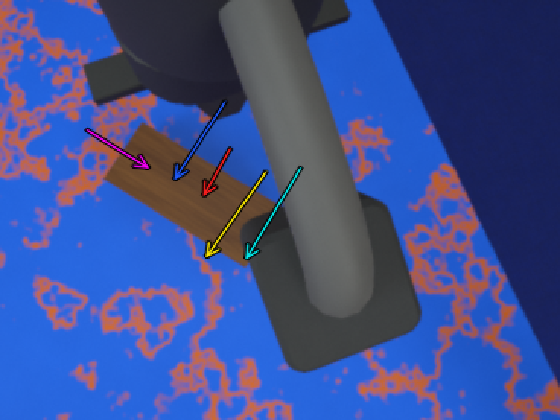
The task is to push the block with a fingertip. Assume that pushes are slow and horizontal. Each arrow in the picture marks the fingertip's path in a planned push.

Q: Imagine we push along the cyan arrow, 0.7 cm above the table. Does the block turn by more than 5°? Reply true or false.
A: true
